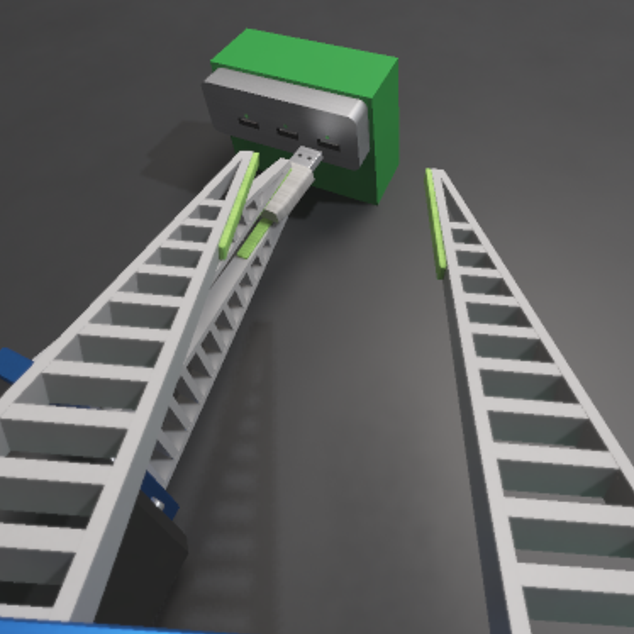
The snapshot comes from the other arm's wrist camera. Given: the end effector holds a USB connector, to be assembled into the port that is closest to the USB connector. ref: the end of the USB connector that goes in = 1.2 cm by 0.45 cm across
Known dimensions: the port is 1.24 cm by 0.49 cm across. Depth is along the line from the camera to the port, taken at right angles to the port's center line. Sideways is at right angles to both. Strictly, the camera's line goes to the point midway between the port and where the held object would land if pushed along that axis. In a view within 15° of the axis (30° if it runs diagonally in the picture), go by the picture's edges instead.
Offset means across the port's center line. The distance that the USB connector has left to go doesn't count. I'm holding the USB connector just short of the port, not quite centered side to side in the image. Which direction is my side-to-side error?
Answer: Leftward.

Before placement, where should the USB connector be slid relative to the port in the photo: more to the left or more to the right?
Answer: It should be slid more to the right.

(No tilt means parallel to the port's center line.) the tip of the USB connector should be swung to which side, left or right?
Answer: left

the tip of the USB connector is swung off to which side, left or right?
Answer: right

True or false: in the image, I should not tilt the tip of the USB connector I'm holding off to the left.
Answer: False

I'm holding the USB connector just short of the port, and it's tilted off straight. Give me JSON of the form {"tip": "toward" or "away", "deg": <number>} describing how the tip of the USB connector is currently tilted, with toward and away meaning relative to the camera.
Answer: {"tip": "toward", "deg": 5.3}

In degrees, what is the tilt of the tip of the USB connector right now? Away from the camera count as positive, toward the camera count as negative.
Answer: -5.3°

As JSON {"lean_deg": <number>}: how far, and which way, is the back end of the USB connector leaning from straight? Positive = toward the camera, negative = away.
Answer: {"lean_deg": -5.3}

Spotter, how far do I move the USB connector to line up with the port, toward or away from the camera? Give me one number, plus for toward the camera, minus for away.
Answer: +3 mm

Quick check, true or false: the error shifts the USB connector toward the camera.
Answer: False

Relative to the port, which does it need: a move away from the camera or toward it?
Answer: toward
